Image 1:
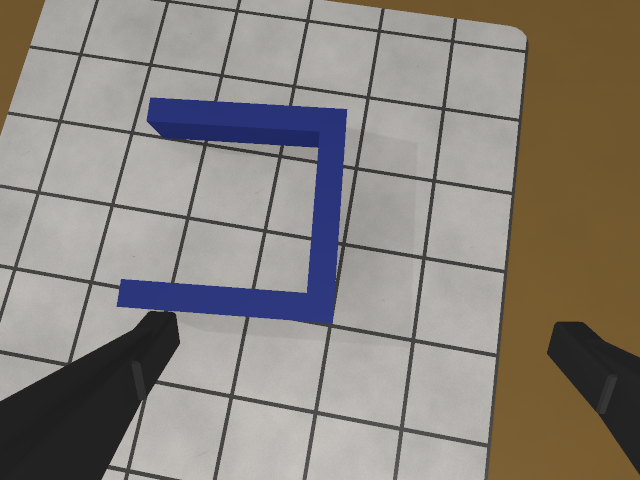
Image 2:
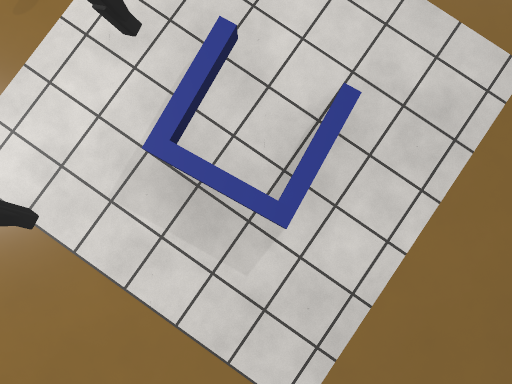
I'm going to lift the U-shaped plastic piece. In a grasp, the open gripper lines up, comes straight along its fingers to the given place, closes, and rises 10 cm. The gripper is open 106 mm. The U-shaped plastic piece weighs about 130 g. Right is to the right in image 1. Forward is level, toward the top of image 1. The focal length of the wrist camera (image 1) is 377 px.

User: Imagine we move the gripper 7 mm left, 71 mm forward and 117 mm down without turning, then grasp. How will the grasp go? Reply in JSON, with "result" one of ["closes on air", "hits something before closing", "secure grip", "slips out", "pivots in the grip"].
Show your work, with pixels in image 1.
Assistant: Open fingertips: (246, 200) and (416, 203)
Their height above the table: 18 mm
Way in: clear.
The fingers overlap it by 10 mm from their tips.
Width at the pads: 16 mm
Once gripped, the pads press on it head-on.
Weight: about 130 g
Center of mass: (265, 210)
The pads can hold that.
Answer: {"result": "secure grip"}

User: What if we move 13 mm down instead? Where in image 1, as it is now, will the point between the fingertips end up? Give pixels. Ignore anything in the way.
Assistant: (358, 329)

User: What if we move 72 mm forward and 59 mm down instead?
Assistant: (348, 166)
